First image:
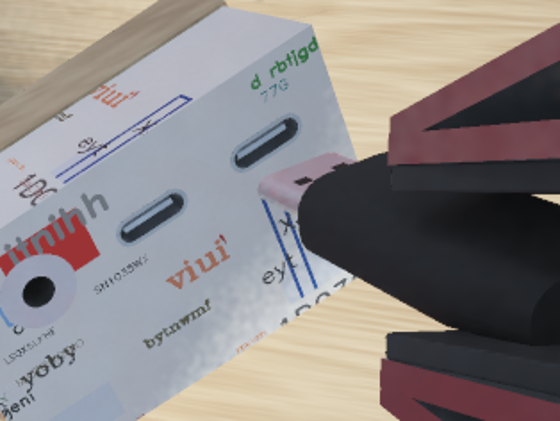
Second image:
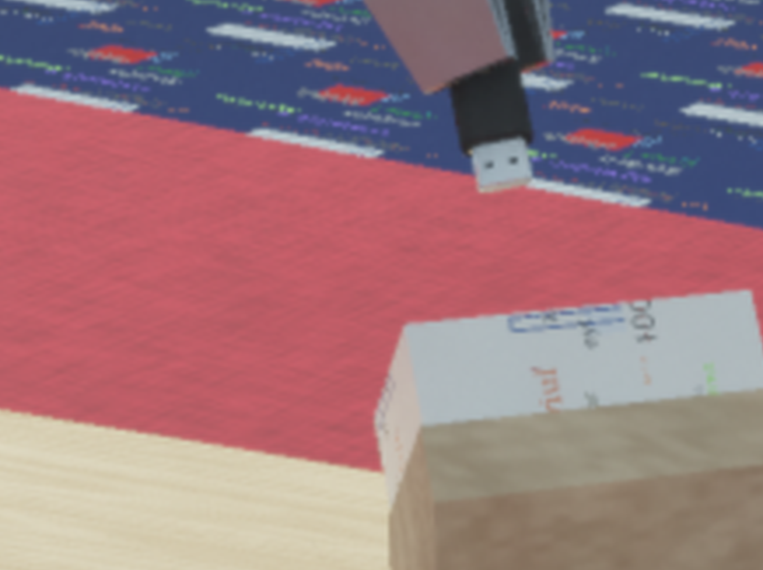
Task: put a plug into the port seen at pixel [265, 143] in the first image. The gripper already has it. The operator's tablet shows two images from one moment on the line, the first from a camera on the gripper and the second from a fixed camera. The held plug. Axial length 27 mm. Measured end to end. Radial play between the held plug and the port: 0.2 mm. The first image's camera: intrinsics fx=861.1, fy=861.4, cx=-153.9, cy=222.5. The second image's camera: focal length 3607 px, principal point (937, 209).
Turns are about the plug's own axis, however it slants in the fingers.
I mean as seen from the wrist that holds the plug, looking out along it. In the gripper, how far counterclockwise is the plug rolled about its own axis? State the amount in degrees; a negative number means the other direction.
+22
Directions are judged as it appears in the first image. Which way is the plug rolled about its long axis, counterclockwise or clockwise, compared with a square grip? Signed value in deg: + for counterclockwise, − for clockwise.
+22
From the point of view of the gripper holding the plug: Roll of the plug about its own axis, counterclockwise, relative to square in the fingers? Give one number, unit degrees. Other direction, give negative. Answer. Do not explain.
+22
